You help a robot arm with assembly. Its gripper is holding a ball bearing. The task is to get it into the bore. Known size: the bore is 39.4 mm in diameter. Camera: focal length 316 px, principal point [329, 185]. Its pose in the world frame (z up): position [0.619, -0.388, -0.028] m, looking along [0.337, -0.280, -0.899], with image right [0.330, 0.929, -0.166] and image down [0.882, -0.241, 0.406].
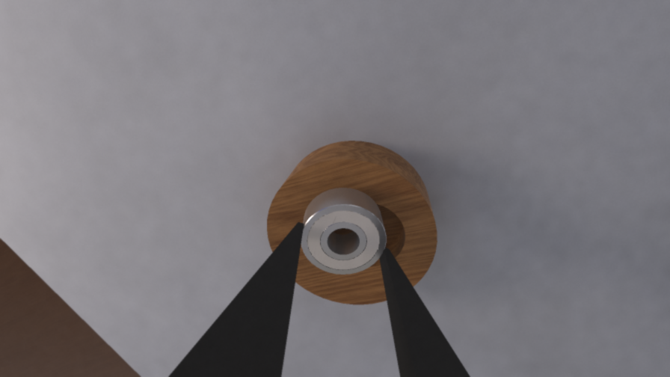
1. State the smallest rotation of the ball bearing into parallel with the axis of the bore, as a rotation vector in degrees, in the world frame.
[8, -5, 0]
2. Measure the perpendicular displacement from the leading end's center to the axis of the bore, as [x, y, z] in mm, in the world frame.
[13.6, 8.3, 0.0]
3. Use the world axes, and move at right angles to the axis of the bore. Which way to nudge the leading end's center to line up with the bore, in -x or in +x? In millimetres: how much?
13.6 mm +x
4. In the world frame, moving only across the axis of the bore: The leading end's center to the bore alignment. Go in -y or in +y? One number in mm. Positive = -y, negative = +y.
-8.3
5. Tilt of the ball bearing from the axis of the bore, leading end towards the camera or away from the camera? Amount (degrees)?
1 degree towards
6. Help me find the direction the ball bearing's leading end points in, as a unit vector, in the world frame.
[-0.08, -0.13, -0.99]
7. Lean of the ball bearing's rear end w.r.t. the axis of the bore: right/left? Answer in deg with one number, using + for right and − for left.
9
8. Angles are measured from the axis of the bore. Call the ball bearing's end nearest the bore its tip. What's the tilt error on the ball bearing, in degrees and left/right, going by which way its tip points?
9° left
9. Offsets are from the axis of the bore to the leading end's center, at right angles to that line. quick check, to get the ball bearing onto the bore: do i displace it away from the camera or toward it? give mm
away from the camera, 8.5 mm
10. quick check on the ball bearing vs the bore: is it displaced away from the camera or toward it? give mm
toward the camera, 8.5 mm
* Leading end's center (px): [342, 222]
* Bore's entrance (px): [366, 236]
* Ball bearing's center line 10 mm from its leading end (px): [343, 233]
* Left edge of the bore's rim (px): [330, 229]
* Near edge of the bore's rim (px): [373, 203]
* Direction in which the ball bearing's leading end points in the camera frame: [0.01, -0.44, 0.90]
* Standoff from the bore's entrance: 5.0 mm
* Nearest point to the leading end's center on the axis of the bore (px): [366, 241]
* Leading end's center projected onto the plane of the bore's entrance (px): [343, 217]
